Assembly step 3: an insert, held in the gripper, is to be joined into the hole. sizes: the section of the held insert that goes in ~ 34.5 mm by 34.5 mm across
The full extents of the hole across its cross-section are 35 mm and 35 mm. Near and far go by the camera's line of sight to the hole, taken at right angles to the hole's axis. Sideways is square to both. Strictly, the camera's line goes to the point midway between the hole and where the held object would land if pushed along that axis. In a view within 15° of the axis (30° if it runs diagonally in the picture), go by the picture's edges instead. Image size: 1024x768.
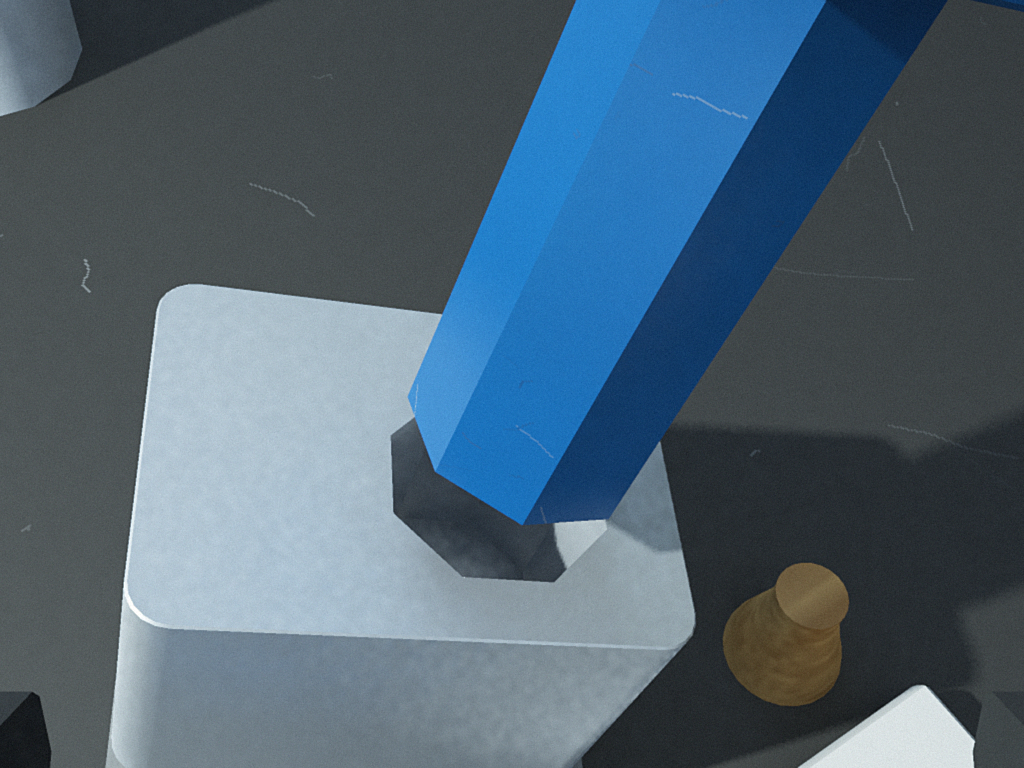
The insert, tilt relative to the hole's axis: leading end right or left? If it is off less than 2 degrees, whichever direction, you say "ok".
ok
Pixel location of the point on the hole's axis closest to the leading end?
(526, 430)
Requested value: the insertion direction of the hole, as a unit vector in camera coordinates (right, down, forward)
[-0.29, 0.60, 0.75]
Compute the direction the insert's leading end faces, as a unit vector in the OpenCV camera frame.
[-0.35, 0.68, 0.64]
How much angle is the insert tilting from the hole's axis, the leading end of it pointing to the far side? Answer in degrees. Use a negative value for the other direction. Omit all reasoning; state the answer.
-8.5
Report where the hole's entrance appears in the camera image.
(499, 482)
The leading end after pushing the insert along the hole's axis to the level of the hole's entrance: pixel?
(498, 482)
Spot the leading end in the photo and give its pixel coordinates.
(525, 430)
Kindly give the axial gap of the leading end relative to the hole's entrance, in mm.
15 mm
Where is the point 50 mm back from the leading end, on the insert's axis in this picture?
(668, 164)
